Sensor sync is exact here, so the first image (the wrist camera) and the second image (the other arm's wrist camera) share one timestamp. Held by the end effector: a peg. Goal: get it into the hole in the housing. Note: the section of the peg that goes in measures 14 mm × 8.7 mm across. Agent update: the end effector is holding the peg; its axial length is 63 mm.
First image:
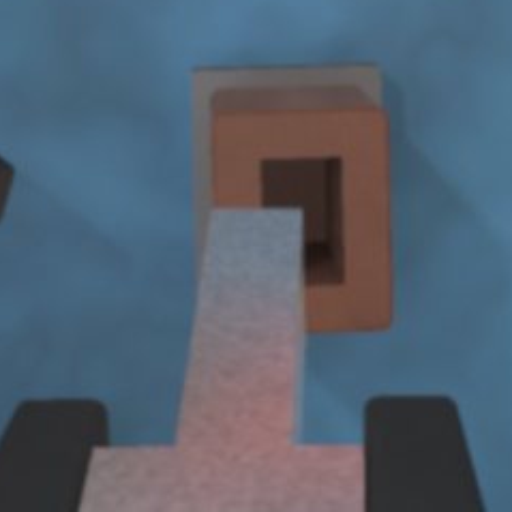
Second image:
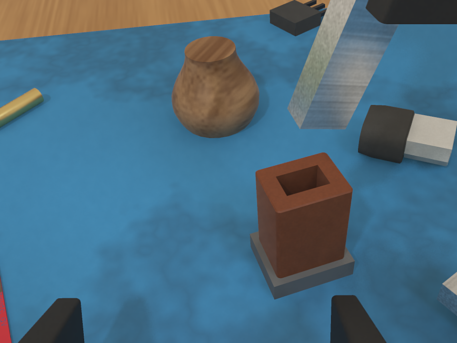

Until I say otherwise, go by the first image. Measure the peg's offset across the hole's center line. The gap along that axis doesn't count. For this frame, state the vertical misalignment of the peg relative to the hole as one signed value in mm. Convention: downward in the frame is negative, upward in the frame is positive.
-0.8 mm
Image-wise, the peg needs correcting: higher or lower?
Higher
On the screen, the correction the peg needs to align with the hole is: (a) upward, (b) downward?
(a) upward
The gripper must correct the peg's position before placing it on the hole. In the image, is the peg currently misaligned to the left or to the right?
To the left
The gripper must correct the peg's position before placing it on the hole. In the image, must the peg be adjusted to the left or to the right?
To the right
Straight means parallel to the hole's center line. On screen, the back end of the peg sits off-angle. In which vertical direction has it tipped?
Down
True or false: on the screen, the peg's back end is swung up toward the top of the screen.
False
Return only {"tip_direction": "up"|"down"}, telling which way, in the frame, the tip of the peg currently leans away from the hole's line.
{"tip_direction": "up"}
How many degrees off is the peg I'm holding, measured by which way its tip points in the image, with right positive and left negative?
4°
